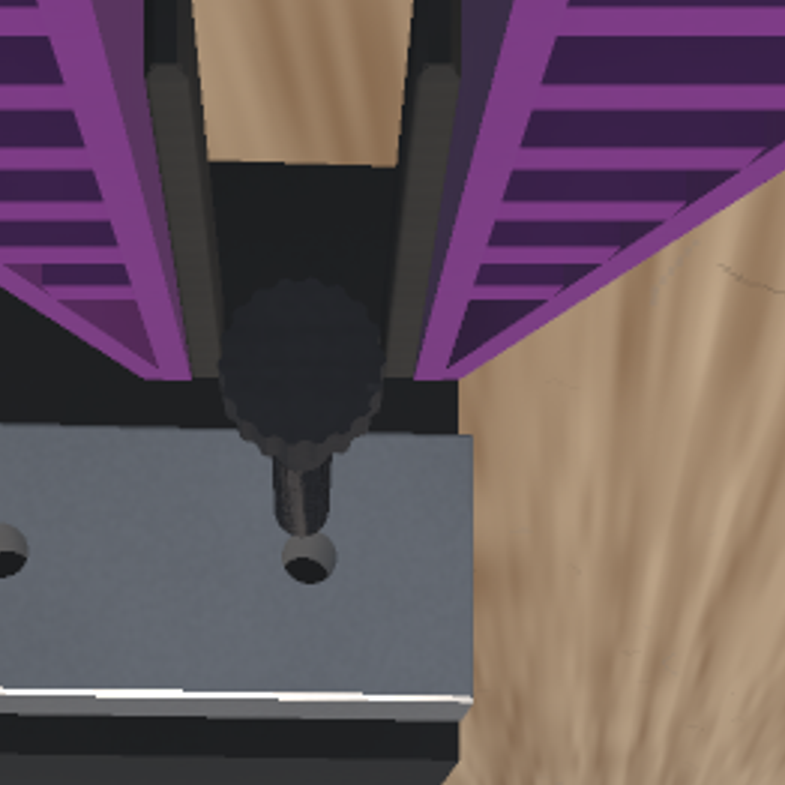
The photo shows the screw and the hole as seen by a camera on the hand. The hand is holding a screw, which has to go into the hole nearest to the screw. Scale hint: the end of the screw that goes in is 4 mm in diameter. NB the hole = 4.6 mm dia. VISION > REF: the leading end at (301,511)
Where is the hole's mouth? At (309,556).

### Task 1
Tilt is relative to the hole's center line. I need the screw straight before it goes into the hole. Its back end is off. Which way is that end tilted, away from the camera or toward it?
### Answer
Toward the camera.
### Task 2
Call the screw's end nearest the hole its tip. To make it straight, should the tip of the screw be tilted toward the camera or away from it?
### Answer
The tip should be tilted 3° toward the camera.
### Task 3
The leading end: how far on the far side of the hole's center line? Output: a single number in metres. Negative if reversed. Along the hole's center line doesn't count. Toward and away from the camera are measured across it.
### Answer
-0.0038
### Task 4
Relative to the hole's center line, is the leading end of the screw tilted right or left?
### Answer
right
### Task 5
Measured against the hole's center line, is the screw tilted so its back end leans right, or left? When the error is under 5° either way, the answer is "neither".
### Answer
neither
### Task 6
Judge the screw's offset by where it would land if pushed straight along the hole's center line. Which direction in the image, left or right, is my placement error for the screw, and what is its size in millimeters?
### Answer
Left, 1.3 mm
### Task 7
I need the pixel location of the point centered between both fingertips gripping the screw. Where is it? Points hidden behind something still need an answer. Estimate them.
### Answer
(302,337)
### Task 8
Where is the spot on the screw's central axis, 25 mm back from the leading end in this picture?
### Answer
(301,387)
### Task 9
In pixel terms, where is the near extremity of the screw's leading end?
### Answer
(296,538)
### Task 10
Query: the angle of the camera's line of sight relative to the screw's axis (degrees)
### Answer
16°
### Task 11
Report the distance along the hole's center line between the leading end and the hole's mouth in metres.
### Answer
0.0218 m
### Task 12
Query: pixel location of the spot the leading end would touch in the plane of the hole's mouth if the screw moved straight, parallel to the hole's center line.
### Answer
(284,597)
